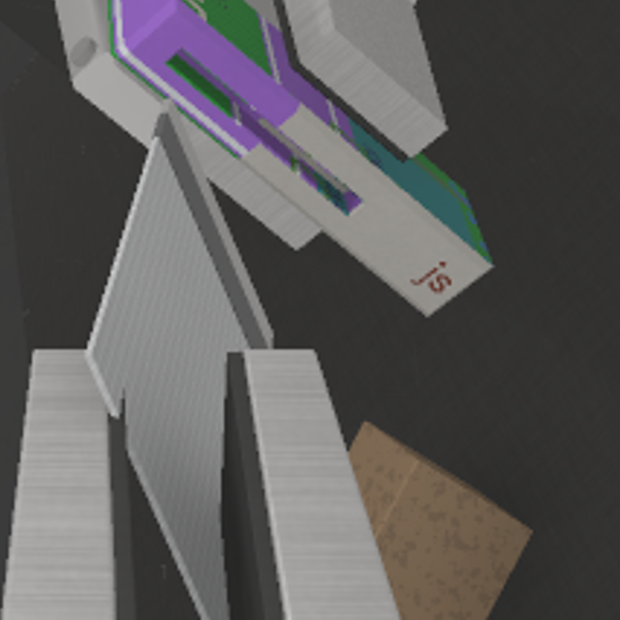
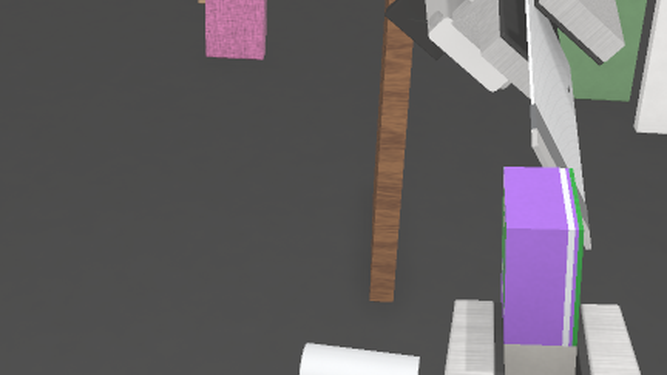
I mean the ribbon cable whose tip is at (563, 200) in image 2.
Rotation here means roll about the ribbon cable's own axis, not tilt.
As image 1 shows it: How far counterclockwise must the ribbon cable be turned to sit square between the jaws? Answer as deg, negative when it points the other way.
-22.9
